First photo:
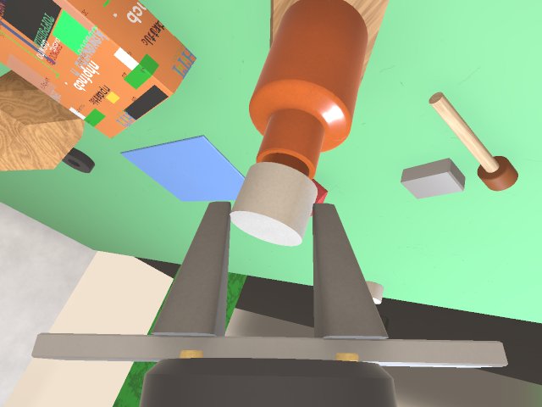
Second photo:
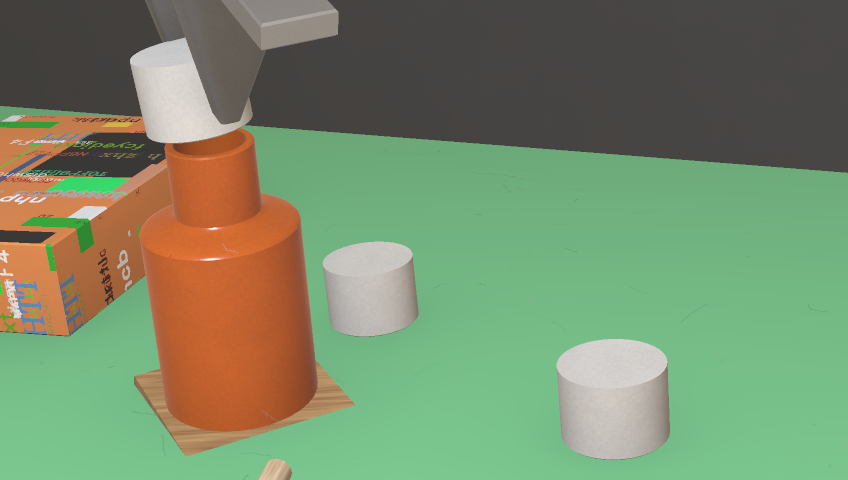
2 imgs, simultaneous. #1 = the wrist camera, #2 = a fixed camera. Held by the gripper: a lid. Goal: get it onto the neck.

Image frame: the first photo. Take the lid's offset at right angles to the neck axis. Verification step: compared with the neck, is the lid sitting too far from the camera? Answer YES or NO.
YES

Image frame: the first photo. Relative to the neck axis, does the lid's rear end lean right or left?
Left

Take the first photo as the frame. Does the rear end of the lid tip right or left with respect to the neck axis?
Left

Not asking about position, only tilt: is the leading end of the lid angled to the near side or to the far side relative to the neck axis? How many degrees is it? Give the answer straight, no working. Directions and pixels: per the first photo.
4° to the near side

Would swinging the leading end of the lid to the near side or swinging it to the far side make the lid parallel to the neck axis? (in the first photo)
Far side

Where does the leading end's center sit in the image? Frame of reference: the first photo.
x=282, y=182

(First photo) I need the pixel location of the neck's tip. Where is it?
x=285, y=168

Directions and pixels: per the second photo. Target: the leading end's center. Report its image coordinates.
x=200, y=125

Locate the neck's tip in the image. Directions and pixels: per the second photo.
x=209, y=141

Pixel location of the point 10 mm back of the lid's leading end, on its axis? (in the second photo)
x=191, y=86

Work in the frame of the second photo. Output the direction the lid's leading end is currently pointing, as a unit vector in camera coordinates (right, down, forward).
[0.15, 0.91, 0.38]

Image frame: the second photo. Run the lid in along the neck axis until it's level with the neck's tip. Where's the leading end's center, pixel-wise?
x=202, y=143

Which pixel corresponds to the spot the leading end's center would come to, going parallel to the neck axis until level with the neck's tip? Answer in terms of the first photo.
x=286, y=171
